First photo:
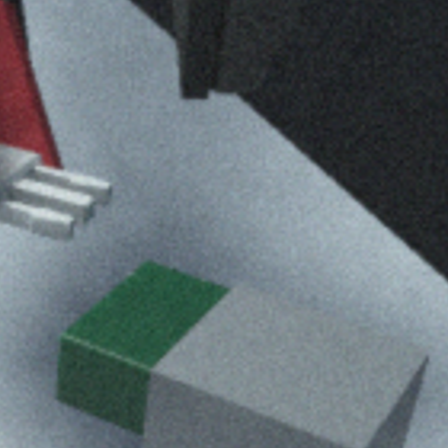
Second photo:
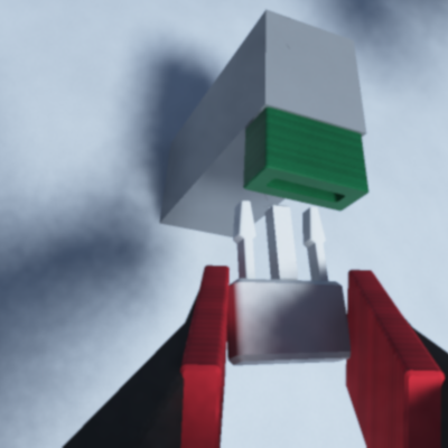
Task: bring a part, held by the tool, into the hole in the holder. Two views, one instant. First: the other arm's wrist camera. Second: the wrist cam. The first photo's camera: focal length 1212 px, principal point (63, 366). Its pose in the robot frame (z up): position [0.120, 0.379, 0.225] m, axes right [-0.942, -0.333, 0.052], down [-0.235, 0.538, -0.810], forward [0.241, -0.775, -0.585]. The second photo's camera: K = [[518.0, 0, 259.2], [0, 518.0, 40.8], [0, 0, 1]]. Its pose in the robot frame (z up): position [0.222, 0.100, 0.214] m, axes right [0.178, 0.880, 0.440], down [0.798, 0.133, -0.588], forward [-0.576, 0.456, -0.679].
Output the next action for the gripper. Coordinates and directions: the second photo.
Tilt the part's back end 5.2° left and 3.5° to the near side, pivoting on its leading end. Move the part 7.9 mm right and 20.4 mm to the far side. Then guide it straight in.
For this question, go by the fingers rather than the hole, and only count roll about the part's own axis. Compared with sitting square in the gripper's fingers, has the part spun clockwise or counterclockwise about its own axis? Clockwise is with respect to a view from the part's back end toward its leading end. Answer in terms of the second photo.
Clockwise
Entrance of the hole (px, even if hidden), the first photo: (102, 327)
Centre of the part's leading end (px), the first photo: (90, 212)
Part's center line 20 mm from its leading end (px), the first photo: (4, 189)
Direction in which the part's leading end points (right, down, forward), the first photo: [0.90, 0.28, -0.33]
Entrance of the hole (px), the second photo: (306, 190)
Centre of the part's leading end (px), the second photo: (277, 207)
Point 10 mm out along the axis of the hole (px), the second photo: (308, 224)
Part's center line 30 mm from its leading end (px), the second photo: (291, 348)
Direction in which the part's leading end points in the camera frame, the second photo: [-0.08, -0.78, 0.62]
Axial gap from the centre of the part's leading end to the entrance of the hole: 13.8 mm
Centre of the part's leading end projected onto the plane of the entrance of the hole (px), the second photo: (276, 157)
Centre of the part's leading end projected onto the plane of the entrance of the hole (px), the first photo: (150, 232)
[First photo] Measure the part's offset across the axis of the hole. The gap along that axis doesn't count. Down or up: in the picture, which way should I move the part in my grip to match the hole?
down
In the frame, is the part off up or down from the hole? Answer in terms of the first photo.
up
